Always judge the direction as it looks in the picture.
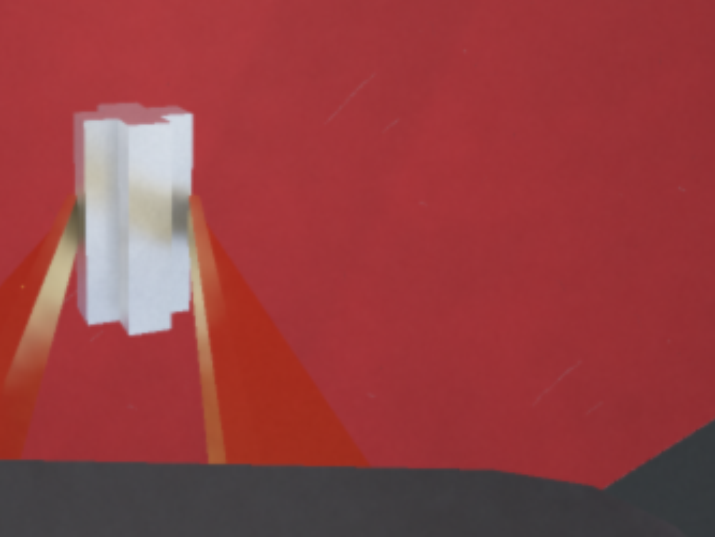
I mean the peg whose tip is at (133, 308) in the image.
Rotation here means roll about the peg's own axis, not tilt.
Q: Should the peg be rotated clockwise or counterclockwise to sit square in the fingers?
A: clockwise
